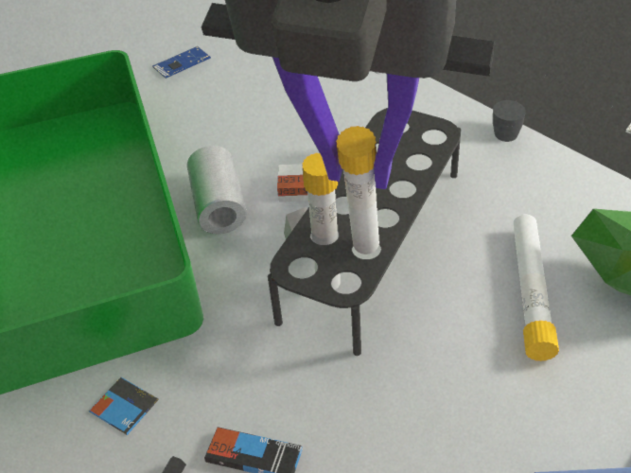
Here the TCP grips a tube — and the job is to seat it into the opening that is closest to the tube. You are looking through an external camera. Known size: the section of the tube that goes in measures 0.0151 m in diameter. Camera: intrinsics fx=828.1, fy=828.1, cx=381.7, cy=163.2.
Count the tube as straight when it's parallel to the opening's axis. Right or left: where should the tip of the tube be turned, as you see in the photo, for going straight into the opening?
left

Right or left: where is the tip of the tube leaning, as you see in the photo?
right

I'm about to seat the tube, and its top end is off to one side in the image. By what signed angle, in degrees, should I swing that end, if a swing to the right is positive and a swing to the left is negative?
2.0°

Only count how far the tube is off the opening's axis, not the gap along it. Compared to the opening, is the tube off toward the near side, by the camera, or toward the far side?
Toward the far side, 1.2 mm.

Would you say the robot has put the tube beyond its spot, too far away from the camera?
Yes

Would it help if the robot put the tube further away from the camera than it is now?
No

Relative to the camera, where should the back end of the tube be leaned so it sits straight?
Away from the camera

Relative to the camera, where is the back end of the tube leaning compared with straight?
Toward the camera

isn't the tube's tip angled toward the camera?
no
